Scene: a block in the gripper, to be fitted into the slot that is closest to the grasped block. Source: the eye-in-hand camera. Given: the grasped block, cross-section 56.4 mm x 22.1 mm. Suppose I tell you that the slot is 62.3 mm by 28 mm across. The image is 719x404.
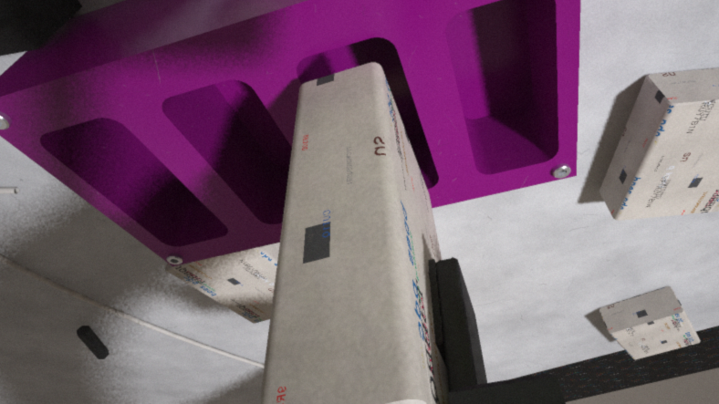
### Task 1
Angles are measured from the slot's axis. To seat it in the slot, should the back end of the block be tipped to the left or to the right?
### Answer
left
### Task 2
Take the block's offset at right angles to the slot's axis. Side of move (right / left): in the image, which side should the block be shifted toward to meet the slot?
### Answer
Right
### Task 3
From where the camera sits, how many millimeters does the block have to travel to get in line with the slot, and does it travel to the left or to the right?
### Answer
1.3 mm, to the right
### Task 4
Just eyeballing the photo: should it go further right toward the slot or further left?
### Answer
It should go further right.
